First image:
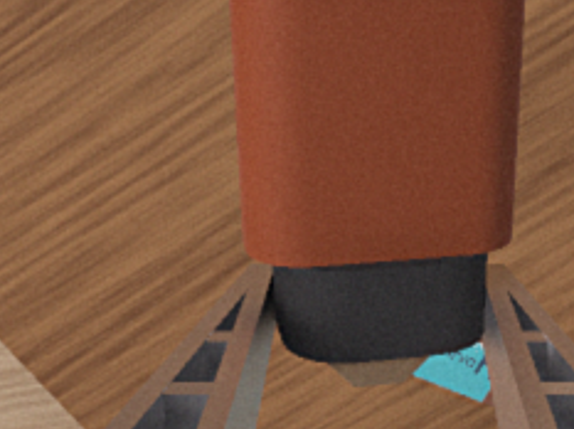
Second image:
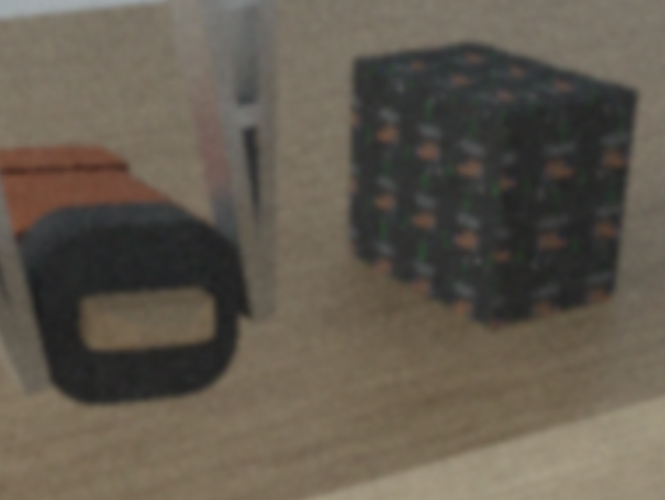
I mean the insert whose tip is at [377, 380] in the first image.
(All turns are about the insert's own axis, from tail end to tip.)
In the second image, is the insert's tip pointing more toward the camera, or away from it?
Toward
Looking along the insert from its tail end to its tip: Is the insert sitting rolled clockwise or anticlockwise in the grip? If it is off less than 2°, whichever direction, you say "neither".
Anticlockwise
